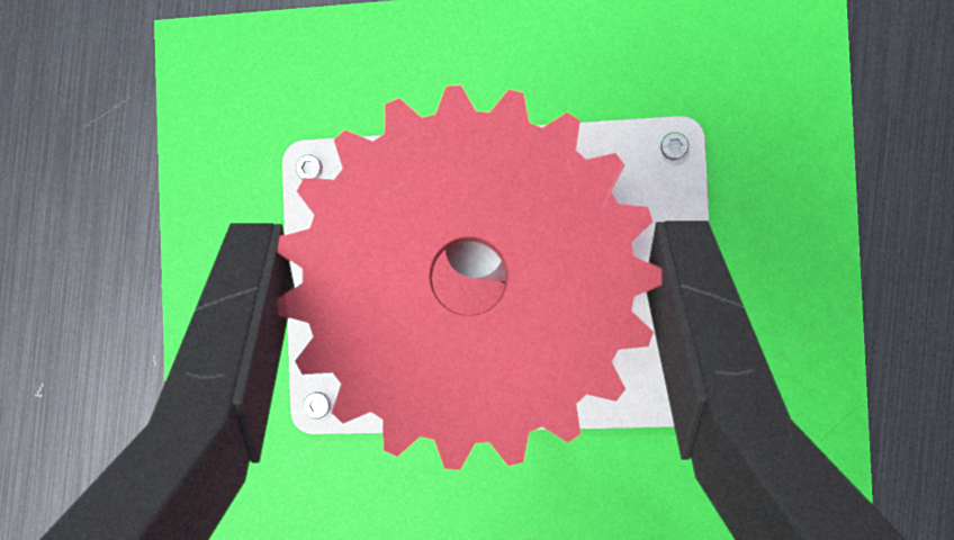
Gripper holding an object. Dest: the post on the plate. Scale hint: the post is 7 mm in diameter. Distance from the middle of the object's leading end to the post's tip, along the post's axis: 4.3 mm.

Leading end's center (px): (468, 278)
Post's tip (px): (474, 248)
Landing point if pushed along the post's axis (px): (474, 278)
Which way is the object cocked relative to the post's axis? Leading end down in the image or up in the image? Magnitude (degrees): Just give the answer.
Down, 1°
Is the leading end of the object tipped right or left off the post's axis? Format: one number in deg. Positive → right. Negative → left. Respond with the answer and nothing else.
-8
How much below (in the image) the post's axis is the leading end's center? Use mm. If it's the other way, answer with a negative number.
3.6
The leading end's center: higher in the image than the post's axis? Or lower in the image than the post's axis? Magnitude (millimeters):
Lower, 3.6 mm
